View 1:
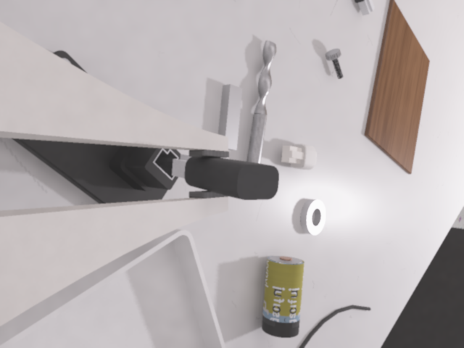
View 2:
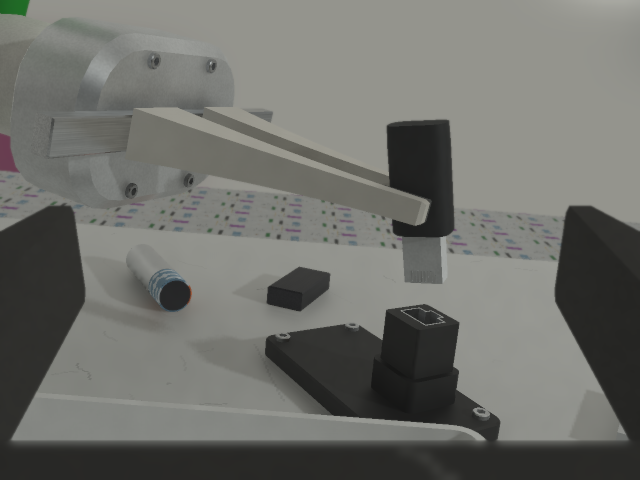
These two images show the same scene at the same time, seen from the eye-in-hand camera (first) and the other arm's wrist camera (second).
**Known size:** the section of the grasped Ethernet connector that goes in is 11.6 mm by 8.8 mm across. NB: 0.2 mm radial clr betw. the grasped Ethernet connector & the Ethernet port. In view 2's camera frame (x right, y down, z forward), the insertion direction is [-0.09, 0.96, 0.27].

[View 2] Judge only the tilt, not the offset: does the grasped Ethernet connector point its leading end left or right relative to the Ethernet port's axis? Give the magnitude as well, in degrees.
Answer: right, 9.9 deg

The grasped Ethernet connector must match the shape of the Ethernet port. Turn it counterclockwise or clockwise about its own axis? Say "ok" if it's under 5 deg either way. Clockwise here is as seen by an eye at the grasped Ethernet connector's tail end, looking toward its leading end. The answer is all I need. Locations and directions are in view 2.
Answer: clockwise

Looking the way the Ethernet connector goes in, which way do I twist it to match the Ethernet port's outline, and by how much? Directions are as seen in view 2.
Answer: Clockwise, 36.5°

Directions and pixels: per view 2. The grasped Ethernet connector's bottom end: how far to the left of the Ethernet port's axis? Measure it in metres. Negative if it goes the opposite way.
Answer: +0.0003

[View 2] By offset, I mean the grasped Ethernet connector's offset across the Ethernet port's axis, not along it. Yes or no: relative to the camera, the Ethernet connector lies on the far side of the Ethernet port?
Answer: No

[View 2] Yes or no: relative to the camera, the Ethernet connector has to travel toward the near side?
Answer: No
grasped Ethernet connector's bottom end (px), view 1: (184, 167)
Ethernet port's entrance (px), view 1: (167, 164)
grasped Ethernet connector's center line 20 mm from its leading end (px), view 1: (211, 172)
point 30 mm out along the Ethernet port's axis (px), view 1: (214, 167)
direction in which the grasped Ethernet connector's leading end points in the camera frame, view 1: [-0.59, -0.11, 0.80]
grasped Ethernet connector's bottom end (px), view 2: (426, 280)
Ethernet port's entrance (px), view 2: (422, 316)
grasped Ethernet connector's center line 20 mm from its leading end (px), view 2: (422, 215)
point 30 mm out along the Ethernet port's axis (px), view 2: (434, 222)
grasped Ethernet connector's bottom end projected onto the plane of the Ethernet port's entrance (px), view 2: (421, 317)
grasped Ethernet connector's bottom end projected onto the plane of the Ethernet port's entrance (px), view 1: (167, 166)
